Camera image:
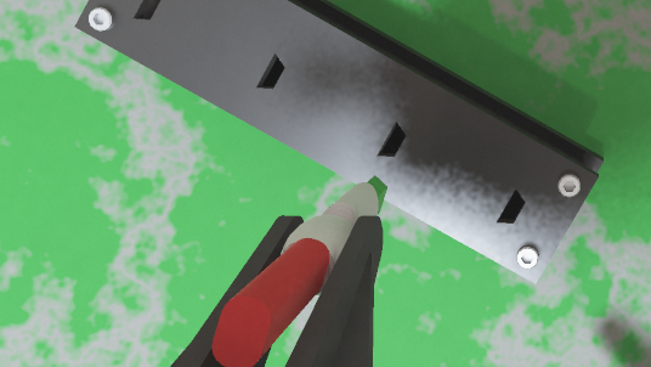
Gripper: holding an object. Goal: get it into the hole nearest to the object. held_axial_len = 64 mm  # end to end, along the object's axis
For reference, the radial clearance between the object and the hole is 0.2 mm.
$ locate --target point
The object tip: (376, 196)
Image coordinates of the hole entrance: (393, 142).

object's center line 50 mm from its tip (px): (283, 290)

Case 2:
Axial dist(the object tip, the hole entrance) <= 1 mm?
no
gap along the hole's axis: 22.9 mm
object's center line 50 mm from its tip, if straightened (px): (278, 292)
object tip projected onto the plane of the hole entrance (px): (404, 170)

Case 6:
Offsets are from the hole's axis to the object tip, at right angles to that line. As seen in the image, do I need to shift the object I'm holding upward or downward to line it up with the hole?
upward

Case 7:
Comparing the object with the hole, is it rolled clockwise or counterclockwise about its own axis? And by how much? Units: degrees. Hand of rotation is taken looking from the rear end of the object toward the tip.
counterclockwise, 12.0°

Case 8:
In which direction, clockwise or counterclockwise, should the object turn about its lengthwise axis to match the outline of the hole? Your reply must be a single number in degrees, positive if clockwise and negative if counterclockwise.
12.0

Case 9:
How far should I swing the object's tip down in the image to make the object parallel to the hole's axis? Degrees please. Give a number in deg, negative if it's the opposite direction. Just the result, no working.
-0.4

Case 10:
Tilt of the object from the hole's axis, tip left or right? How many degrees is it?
left, 1.0°

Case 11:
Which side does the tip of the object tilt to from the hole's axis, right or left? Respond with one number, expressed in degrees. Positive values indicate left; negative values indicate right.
1.0
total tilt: 1.1°
